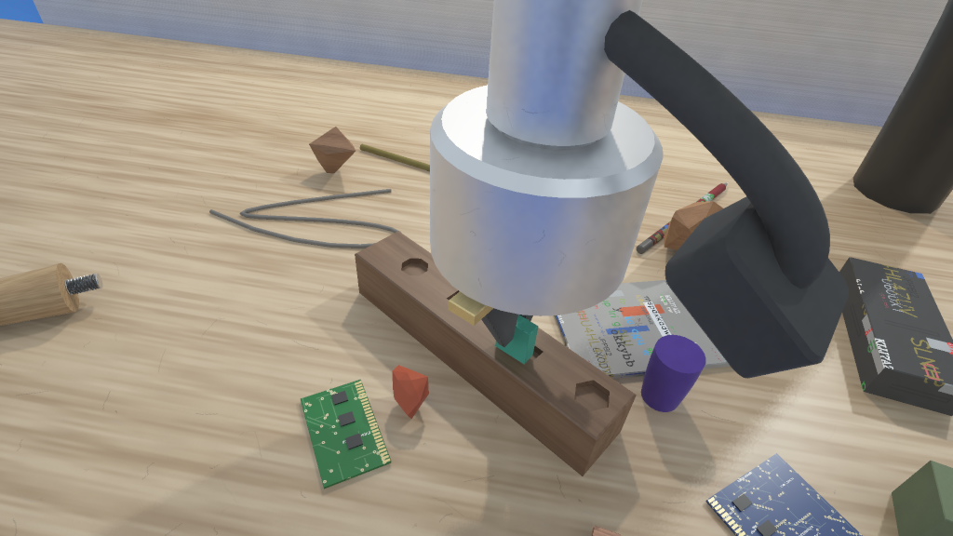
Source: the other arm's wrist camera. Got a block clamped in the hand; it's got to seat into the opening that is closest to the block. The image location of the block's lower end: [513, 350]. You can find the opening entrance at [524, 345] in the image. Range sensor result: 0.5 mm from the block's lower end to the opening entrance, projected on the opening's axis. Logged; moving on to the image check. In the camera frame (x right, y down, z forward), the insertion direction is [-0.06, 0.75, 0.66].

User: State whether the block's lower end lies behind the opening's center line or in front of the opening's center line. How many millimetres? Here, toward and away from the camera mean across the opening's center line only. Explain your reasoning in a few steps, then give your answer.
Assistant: Leading end at [513, 350], opening at [524, 345]
Gap along the axis ≈ 0.5 mm
Pushed straight in, it lands at [513, 351]
Its miss has a component of 7.4 px toward the viewer
Scale that way ≈ 1.46 px/mm
Offset = 7.4 / 1.46 = 5.1 mm
=> In front, 5.1 mm
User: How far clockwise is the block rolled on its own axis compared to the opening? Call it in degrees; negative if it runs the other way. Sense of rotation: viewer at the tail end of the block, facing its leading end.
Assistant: -5
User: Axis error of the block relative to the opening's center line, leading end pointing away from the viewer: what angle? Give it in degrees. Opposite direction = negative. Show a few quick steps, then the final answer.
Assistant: If it were straight, the block would be seen about 41° from end-on
It's seen about 41° from end-on
Its tail end leans 41 - 41 = 0°
=> 0
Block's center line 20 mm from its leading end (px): [518, 324]
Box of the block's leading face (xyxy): [495, 337, 532, 364]
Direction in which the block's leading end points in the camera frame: [-0.06, 0.75, 0.66]
